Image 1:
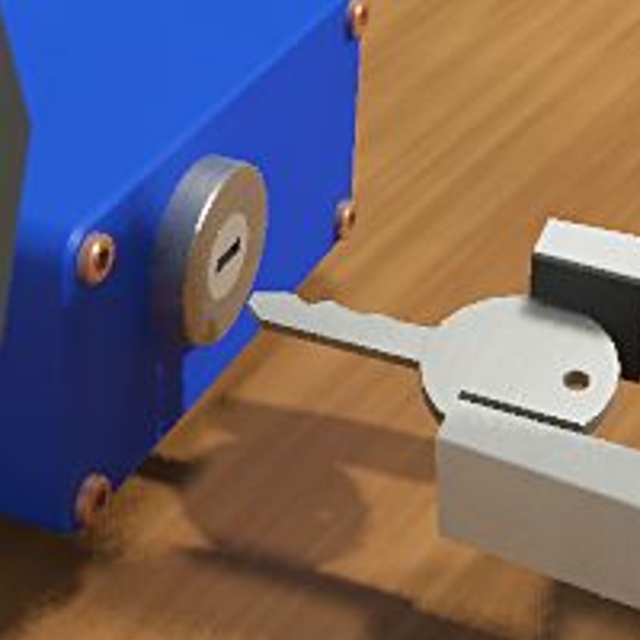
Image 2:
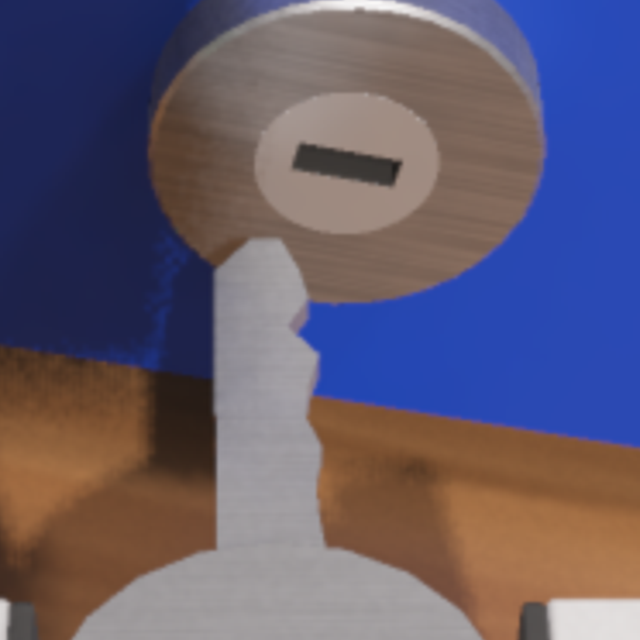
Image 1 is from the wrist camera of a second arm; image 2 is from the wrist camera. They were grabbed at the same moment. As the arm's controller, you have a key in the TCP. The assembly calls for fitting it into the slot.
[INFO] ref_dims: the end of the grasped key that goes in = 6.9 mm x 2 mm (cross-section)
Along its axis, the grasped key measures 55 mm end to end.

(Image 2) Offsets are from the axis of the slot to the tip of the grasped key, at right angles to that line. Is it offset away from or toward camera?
Away
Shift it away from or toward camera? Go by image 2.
Toward
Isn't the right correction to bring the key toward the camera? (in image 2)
Yes
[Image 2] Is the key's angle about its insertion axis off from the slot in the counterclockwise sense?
Yes.
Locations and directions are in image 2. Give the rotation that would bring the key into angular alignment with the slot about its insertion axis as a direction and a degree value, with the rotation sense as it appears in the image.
clockwise 13 deg
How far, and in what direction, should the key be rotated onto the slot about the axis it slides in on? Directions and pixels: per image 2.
13 degrees clockwise
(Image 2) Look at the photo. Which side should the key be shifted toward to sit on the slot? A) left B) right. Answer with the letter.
B
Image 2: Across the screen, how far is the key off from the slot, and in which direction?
5.7 mm to the left
